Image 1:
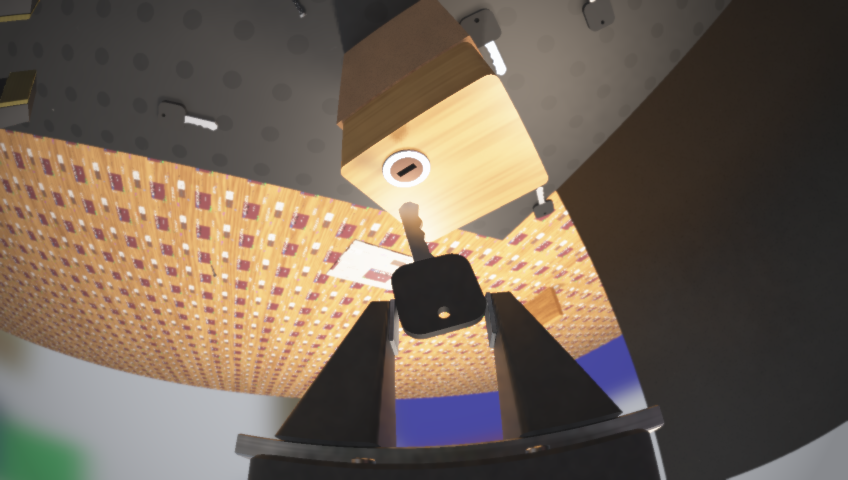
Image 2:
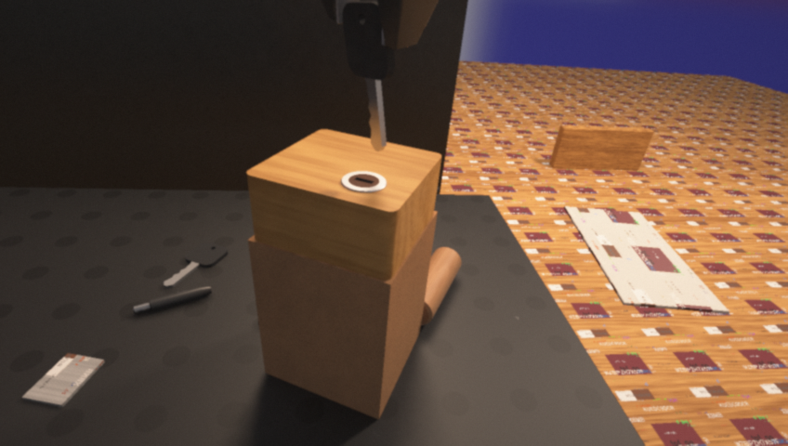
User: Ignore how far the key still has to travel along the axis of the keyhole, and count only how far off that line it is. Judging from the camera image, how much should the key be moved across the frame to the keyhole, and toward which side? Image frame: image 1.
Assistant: 2.1 mm toward the right
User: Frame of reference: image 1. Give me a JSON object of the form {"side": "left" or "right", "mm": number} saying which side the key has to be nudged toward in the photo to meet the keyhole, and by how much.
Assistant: {"side": "right", "mm": 2.1}
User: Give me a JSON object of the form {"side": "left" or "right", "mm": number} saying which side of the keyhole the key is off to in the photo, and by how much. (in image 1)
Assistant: {"side": "left", "mm": 2.1}
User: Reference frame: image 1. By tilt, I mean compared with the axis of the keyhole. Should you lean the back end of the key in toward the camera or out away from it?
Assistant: away
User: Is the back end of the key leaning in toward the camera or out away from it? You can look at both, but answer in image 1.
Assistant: toward
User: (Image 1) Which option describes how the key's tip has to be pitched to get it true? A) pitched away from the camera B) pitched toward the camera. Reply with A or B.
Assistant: B
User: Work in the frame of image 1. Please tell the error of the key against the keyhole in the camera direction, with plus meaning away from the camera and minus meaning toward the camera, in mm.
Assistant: +6.1 mm
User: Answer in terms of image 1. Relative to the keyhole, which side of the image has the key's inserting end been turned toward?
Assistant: Left
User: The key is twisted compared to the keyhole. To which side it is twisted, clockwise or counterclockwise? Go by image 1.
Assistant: Clockwise
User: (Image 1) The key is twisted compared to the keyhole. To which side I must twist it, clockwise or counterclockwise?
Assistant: Counterclockwise
